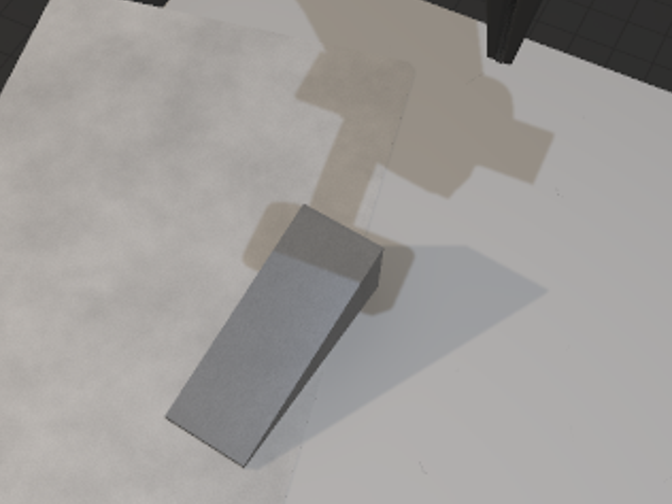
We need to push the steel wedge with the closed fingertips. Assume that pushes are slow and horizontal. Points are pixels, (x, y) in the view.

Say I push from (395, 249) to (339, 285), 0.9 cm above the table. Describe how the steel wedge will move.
It slides along with almost no turn.
